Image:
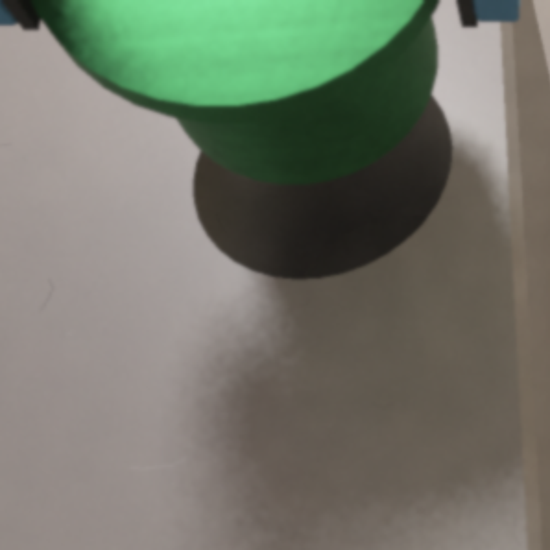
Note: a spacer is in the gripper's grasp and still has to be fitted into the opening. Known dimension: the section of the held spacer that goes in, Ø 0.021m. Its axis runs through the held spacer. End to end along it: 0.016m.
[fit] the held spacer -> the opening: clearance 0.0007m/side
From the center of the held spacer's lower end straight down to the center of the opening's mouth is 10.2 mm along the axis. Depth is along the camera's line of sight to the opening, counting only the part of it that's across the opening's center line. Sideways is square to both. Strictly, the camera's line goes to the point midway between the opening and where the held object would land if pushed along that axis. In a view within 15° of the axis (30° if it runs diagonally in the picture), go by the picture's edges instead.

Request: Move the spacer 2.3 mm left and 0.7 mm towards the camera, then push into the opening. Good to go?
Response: Not yet. Tilt the spacer's back end 9.3° away from the camera, pivoting on its lower end. Then make that move, and slide it straight in.
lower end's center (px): x=302, y=61
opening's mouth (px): x=321, y=164
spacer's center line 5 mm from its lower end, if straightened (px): x=278, y=12
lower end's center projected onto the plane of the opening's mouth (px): x=344, y=147
